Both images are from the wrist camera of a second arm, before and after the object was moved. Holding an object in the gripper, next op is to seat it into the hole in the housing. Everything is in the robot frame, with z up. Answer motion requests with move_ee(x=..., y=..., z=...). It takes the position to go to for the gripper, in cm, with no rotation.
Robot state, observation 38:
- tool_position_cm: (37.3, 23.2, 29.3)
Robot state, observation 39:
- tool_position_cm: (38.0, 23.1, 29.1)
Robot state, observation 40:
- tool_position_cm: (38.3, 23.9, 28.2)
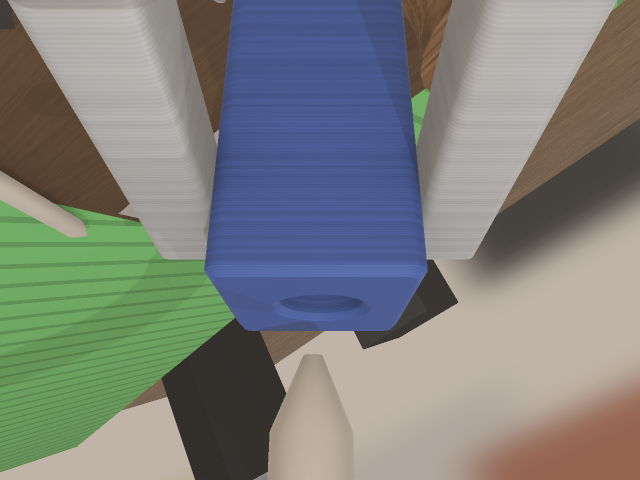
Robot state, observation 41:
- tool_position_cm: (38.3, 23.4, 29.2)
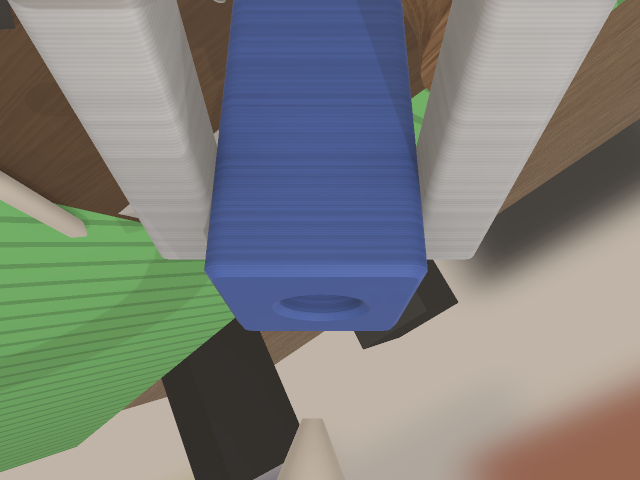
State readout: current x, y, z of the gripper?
(38.3, 23.4, 29.2)

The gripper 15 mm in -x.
move_ee(x=36.8, y=23.4, z=29.2)

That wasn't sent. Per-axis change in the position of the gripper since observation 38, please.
(1.0, 0.2, -0.1)
